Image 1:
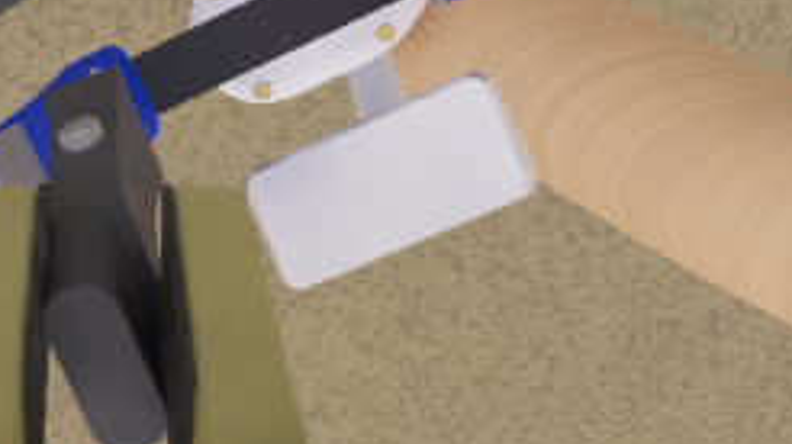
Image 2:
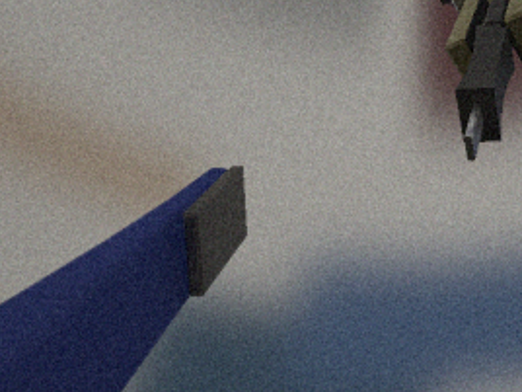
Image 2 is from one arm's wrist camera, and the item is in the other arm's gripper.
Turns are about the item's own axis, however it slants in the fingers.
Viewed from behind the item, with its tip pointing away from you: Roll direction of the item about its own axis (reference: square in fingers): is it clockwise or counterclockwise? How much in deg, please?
Counterclockwise, 22°
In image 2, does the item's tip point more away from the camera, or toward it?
Toward
